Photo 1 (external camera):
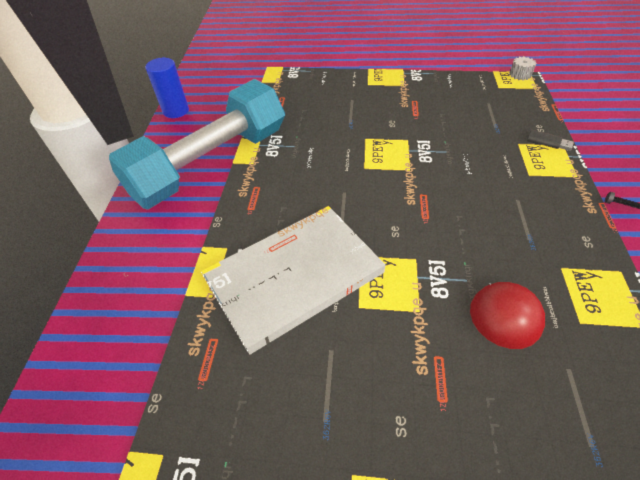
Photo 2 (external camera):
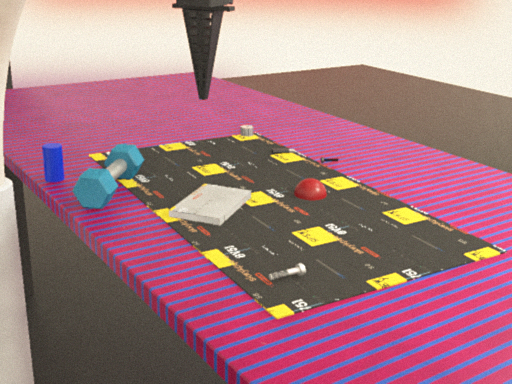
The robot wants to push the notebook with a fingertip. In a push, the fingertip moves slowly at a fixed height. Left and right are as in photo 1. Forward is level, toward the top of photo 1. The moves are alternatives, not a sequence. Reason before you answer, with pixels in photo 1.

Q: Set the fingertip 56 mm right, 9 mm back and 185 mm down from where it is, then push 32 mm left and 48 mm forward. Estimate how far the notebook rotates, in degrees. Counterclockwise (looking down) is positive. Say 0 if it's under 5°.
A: Center of mass: [293, 271]
Path: [294, 349] to [257, 294]
Looking along the push, its line passes 36 mm left of the center of mass.
Pushing on the left turns it clockwise.
Answer: -25

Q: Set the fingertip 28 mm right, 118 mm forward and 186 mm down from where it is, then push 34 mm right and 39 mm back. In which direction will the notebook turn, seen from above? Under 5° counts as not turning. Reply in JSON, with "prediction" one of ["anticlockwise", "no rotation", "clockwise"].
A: Center of mass: [293, 271]
Path: [270, 222] to [305, 255]
Looking along the push, its line passes 19 mm left of the center of mass.
Pushing on the left turns it clockwise.
Answer: {"prediction": "clockwise"}

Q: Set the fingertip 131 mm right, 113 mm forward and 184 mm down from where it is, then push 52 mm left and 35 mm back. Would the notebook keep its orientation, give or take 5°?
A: Center of mass: [293, 271]
Path: [380, 223] to [324, 254]
Looking along the push, its line passes 1 mm left of the center of mass.
That leaves almost no lever to turn it.
Answer: Yes.

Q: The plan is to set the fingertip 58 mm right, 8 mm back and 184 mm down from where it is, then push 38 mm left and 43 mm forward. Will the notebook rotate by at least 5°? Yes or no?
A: Center of mass: [293, 271]
Path: [297, 348] to [252, 298]
Looking along the push, its line passes 41 mm left of the center of mass.
Pushing on the left turns it clockwise.
Answer: Yes

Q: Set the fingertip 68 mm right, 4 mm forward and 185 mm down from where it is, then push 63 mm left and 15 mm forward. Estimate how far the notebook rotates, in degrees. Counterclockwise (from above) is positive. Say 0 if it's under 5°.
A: Center of mass: [293, 271]
Path: [310, 332] to [231, 315]
Looking along the push, its line passes 52 mm left of the center of mass.
Pushing on the left turns it clockwise.
Answer: -24

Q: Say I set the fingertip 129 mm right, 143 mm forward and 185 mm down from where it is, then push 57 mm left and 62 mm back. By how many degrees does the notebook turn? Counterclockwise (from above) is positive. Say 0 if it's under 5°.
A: Center of mass: [293, 271]
Path: [375, 201] to [316, 252]
Looking along the push, its line passes 2 mm left of the center of mass.
That leaves almost no lever to turn it.
Answer: 0
